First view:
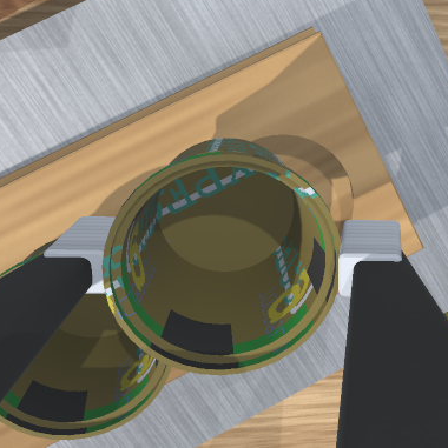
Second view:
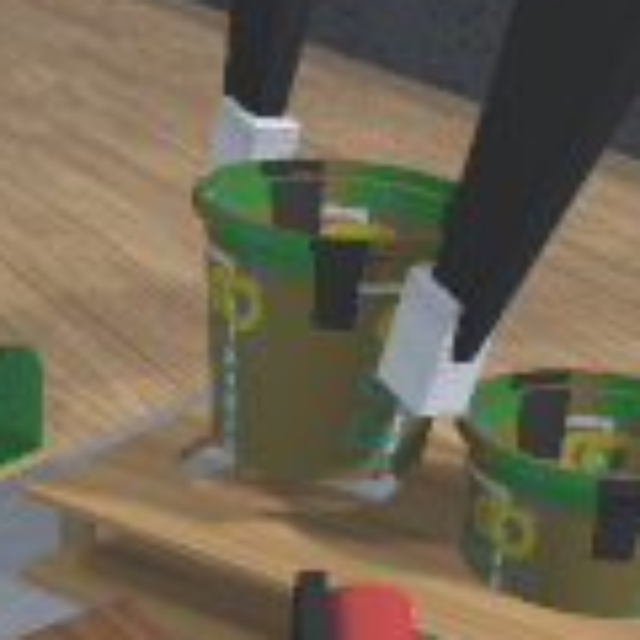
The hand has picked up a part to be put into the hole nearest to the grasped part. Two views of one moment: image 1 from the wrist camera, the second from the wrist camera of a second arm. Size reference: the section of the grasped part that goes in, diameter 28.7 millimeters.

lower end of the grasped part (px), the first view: (226, 207)
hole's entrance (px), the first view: (281, 206)
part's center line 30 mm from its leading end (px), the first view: (226, 263)
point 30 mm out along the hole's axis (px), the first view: (296, 256)
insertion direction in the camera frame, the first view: [-0.21, -0.21, 0.95]
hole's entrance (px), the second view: (288, 466)
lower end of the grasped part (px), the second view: (318, 436)
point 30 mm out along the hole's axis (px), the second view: (306, 258)
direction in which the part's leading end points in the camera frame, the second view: [-0.06, 0.85, 0.53]
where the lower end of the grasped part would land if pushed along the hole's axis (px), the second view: (312, 501)
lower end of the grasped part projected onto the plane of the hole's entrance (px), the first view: (226, 193)
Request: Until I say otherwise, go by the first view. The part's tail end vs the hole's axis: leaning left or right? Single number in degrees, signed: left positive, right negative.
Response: 1.3
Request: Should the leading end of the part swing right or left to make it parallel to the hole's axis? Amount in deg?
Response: left, 1.3 degrees
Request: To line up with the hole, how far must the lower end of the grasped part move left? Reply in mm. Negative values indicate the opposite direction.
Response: -11.1
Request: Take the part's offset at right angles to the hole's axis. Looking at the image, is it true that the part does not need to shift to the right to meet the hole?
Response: No
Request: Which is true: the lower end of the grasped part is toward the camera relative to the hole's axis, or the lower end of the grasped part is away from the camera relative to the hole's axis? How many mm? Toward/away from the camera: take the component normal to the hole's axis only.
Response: toward, 5.0 mm
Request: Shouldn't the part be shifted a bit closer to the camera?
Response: No
